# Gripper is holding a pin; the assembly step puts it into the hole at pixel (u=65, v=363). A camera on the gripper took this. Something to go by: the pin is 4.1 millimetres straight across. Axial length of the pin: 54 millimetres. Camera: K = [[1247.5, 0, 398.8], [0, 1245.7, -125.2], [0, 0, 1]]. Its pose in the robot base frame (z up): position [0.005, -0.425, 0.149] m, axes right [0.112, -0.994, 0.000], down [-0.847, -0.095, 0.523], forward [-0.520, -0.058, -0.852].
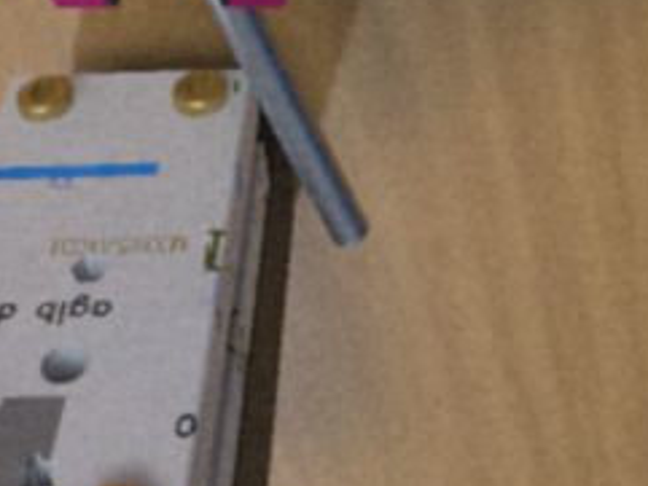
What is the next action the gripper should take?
Tilt the pin's rear end 15.9° to the right and 5.4° toward the viewer, pivoting on its tip. Shift the pin 29.0 mm to the left and 6.8 mm toward the viewer. Then push it straight in.

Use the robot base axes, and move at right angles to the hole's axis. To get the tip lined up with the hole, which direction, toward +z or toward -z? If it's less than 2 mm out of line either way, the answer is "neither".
+z

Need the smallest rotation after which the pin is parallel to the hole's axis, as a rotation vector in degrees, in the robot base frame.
[0, -1, -17]

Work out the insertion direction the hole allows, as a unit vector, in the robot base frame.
[-0.99, -0.15, 0.00]

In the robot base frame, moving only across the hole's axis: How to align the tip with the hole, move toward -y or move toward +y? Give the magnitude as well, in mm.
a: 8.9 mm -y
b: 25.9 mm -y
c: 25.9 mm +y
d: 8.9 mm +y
c

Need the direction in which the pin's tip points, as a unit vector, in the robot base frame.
[-0.90, -0.43, 0.02]
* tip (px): (351, 233)
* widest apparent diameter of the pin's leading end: 41 px
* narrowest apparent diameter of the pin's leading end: 28 px
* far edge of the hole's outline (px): (64, 343)
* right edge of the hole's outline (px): (90, 357)
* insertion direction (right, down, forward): [0.04, 0.85, 0.52]
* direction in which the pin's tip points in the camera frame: [0.33, 0.81, 0.48]
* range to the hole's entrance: 12.8 cm

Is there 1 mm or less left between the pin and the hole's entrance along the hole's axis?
yes
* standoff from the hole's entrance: 0.6 mm
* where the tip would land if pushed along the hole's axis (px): (352, 237)
